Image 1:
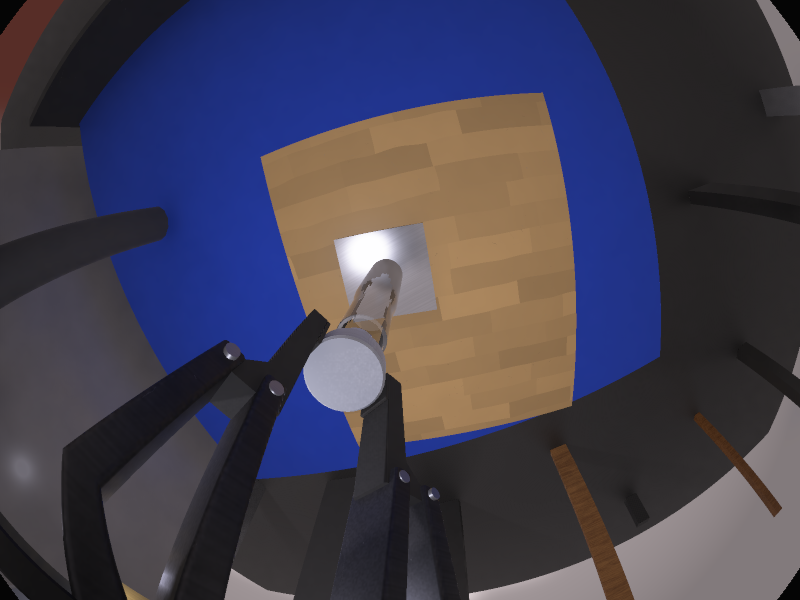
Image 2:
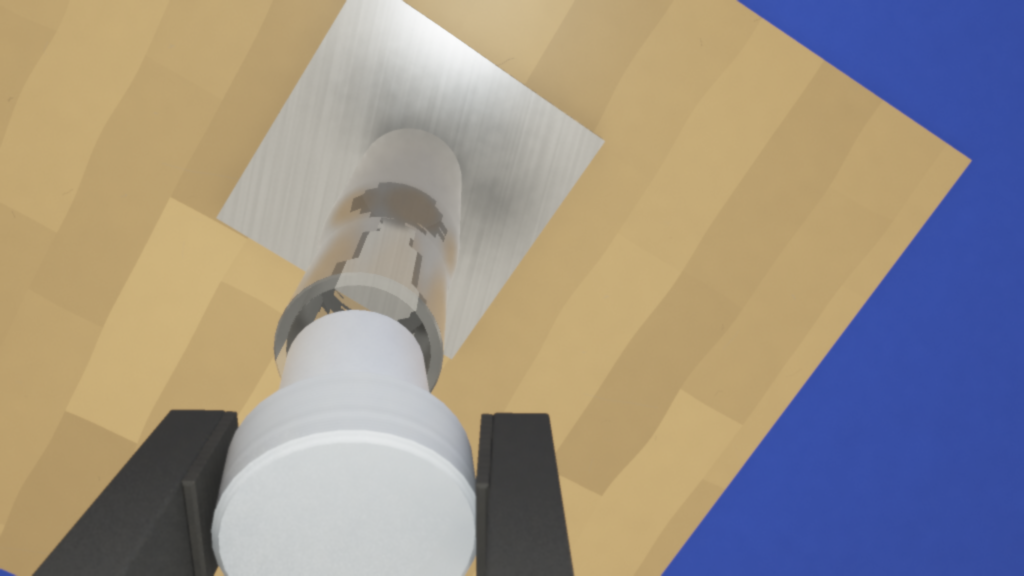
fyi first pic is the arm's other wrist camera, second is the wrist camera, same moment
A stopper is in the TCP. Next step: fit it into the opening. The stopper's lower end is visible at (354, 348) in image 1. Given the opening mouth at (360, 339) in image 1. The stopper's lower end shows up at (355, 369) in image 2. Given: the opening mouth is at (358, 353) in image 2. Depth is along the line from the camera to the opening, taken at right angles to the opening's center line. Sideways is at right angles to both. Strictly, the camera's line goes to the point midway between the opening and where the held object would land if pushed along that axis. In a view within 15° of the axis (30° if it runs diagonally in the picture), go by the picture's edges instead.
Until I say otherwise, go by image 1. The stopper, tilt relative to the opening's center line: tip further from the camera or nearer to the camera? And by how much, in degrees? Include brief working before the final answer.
Tip at (354, 348)
30 mm back along its center line: (346, 367)
If it were straight, that would be at (342, 378)
The difference has a component of 11.1 px nearer to the camera
At about 1.82 px/mm, that's 11.1 / 1.82 = 6.1 mm
Its rear end leans asin(6.1 / 30) = 12° that way, so its tip points further from the camera
Answer: 12° further
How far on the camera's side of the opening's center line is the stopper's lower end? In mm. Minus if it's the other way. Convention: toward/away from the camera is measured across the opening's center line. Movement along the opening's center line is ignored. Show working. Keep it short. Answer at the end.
Image 1: tip at (354, 348), opening at (360, 339)
Image 2: tip at (355, 369), opening at (358, 353)
Let g be the gap along the axis, d the offset away from image 1's camera, and s the offset to the right in image 1
s ≈ -1.2 mm
In image 1 it looks 5.6 mm out along the axis: 0.47 g + 0.88 d + 0.01 s = 5.6
In image 2 it looks 2.6 mm out along the axis: 0.39 g - 0.69 d + 0.6 s = 2.6
Solving: g = 10.2 mm, d = 0.9 mm
Answer: -0.9
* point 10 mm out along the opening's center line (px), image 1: (357, 347)
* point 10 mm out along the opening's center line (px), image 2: (352, 376)
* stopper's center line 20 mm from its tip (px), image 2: (353, 444)
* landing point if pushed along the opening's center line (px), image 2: (362, 346)
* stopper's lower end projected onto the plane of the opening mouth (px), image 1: (358, 339)
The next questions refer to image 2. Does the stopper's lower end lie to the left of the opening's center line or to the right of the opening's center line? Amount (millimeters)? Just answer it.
0.3 mm right
